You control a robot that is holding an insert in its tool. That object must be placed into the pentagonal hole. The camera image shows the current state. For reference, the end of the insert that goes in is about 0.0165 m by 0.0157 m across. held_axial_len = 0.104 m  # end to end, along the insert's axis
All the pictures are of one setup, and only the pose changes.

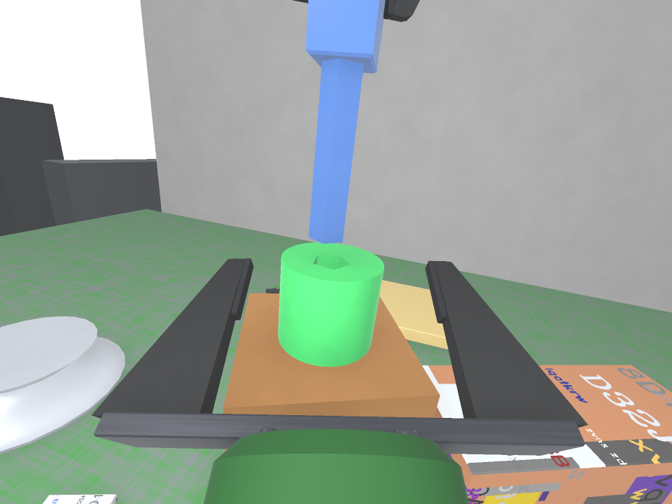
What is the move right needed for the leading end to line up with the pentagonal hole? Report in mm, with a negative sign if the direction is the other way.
3
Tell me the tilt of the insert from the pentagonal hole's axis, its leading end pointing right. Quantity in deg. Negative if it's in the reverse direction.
0
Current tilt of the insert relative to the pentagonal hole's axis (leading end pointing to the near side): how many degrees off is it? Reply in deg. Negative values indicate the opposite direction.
0
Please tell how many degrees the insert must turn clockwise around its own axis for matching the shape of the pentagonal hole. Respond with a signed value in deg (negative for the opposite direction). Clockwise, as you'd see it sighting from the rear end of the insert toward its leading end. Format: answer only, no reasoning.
-21
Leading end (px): x=326, y=238
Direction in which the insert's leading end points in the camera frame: [-0.10, 0.93, 0.34]

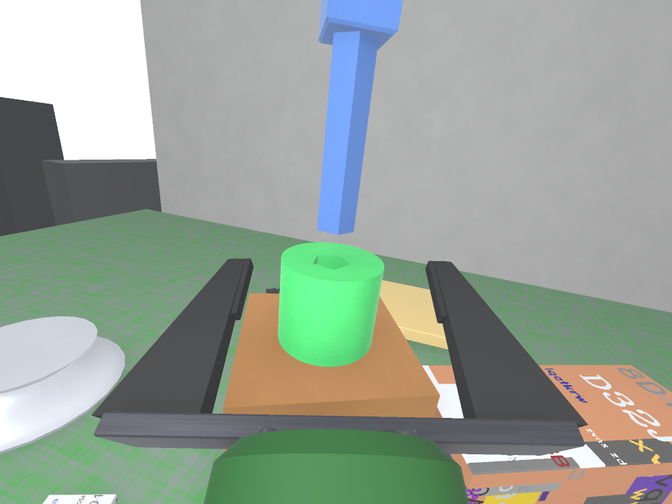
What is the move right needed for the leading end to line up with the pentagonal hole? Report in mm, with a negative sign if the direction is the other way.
0
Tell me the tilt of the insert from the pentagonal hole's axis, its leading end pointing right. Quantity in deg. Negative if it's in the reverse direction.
0
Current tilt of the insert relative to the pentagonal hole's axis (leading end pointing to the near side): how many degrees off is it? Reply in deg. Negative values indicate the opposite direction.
0
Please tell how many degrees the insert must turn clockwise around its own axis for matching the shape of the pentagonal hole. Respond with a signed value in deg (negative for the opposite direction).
0
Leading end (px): x=334, y=229
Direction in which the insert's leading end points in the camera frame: [-0.10, 0.93, 0.34]
